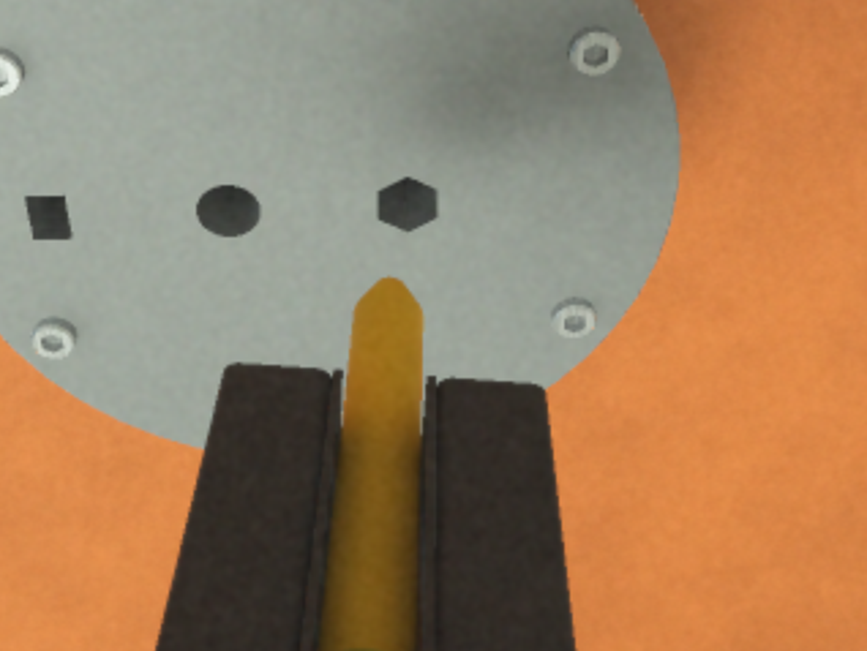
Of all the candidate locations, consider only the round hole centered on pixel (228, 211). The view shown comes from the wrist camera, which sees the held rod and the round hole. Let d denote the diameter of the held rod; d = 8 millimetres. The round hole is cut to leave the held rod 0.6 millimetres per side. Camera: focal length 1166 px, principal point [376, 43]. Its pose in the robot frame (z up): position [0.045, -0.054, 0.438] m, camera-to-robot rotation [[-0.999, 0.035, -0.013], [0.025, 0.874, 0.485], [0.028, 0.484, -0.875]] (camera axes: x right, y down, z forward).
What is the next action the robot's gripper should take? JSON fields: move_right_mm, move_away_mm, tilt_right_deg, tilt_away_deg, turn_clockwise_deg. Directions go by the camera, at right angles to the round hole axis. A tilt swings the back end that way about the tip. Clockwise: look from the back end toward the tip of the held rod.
{"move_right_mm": -21.1, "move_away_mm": 10.7, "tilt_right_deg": 5, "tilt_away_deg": 3, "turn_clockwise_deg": 0}

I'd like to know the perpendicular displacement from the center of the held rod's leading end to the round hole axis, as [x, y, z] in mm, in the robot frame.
[21.9, 8.8, 0.0]

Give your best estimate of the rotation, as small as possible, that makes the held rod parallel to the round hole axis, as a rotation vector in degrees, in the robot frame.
[-3, -4, 0]

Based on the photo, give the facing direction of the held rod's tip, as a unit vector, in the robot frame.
[-0.08, 0.06, -1.00]
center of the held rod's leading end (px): [389, 290]
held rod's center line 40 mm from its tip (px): [371, 579]
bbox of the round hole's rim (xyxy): [196, 185, 260, 236]
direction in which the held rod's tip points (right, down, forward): [0.05, -0.43, 0.90]
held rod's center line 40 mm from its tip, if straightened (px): [407, 598]
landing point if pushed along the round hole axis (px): [382, 154]
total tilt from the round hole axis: 5.6°
